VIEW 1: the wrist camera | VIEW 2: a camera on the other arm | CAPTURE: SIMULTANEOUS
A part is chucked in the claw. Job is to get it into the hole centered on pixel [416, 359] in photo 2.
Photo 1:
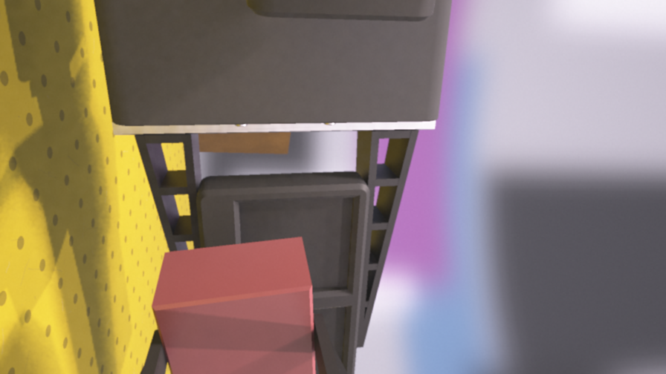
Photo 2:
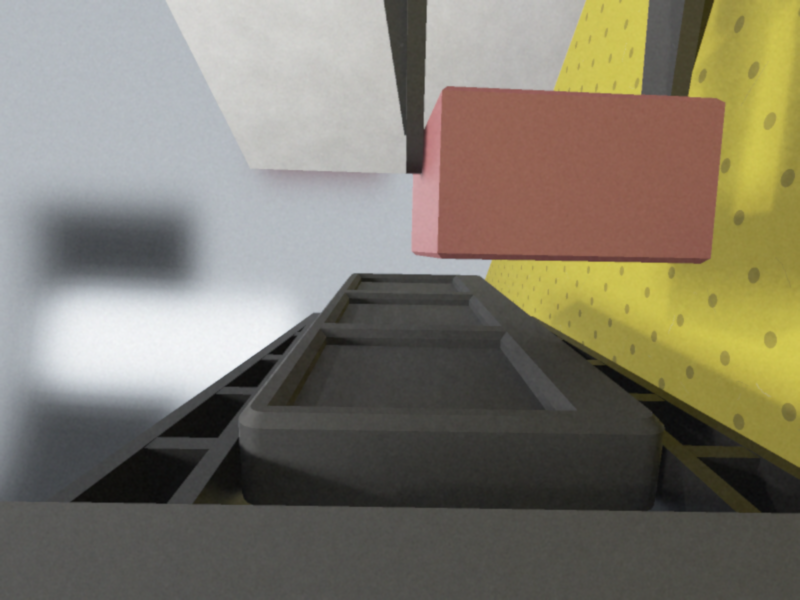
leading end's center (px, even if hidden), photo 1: (242, 293)
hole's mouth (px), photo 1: (297, 251)
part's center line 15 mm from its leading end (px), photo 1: (242, 322)
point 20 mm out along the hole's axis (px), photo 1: (303, 279)
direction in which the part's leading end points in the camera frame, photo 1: [-0.17, -0.48, 0.86]
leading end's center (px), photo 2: (528, 258)
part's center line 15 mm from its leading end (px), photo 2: (531, 189)
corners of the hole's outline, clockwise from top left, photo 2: (326, 330), (501, 333), (561, 405), (281, 401)
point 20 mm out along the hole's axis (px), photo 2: (419, 271)
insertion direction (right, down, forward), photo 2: [-0.02, 0.98, 0.19]
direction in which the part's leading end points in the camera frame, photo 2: [-0.02, 0.99, 0.11]
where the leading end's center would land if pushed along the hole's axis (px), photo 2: (521, 358)
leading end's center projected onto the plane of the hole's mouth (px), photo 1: (242, 259)

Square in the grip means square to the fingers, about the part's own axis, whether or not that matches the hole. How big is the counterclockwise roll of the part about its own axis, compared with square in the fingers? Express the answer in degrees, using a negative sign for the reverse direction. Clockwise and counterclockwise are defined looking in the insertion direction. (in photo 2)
4

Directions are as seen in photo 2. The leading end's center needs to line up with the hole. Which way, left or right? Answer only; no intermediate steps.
left

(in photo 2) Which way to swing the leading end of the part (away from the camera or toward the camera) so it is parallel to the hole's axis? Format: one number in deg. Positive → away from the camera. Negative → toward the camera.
4

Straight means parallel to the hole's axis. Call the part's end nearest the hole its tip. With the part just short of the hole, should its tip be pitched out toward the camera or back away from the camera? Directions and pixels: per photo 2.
Back away from the camera

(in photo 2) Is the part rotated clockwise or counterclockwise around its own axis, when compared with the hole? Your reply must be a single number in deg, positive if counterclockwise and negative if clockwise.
4

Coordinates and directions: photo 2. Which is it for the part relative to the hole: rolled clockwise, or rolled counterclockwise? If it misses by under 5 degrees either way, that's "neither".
neither

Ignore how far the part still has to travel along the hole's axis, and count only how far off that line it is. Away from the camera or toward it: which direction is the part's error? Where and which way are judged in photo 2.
Away from the camera.

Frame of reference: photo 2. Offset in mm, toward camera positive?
-5.8 mm
